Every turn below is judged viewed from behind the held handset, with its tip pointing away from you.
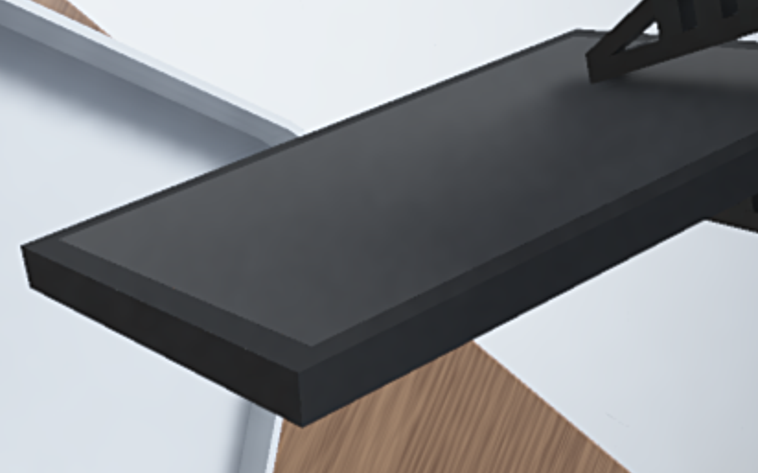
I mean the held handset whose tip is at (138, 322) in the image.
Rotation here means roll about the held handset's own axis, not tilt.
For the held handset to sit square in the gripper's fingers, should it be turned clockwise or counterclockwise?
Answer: Clockwise
